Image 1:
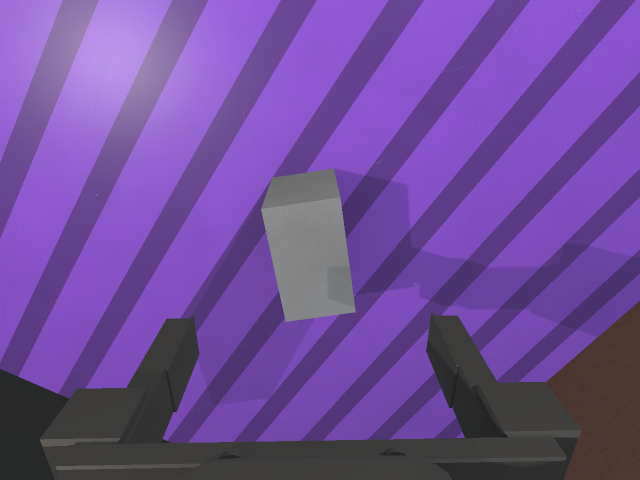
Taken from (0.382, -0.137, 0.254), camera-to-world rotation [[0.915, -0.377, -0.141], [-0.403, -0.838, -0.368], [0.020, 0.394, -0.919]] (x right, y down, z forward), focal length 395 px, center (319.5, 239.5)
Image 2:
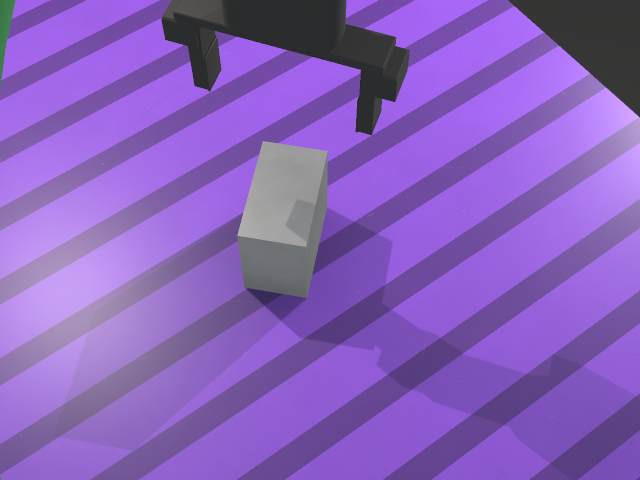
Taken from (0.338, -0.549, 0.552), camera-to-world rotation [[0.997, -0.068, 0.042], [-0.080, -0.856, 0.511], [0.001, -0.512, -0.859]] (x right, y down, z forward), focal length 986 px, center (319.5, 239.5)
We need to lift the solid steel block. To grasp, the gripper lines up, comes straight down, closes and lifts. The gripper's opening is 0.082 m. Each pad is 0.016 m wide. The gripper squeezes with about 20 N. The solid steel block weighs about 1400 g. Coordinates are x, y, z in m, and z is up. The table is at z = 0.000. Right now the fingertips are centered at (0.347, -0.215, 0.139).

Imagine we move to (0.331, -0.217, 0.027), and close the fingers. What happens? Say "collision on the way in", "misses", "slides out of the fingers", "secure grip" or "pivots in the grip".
secure grip
